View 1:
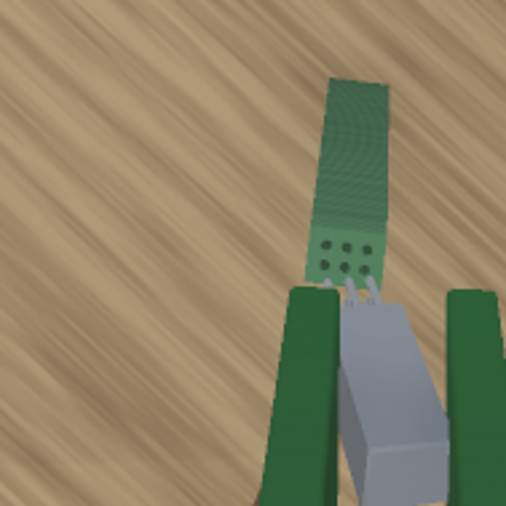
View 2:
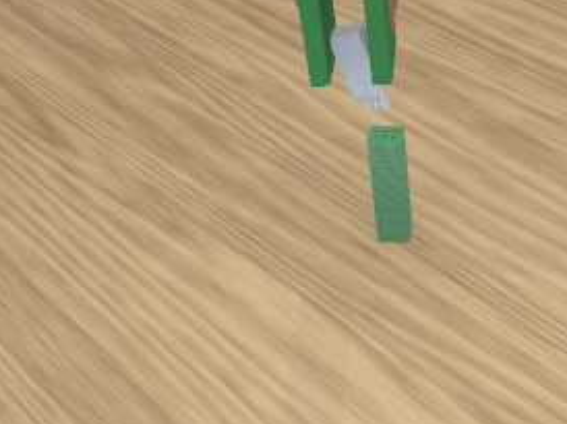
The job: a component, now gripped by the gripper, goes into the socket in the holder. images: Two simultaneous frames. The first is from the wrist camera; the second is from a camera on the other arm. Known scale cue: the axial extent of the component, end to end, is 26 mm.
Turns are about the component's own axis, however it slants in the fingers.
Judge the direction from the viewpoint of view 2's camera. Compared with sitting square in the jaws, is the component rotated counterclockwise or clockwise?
Clockwise

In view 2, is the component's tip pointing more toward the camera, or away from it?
Away
